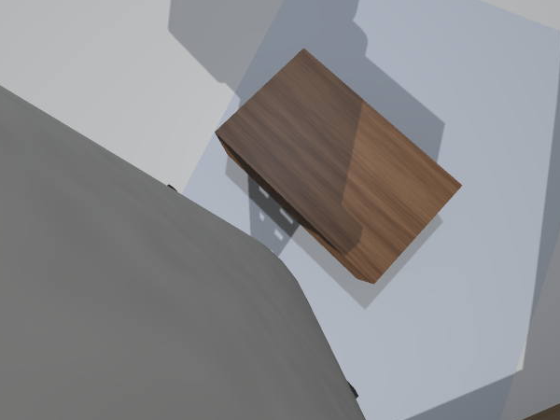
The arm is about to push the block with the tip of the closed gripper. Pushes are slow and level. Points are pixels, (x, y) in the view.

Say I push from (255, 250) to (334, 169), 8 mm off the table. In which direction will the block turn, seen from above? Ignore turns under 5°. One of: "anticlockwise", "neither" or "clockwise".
neither
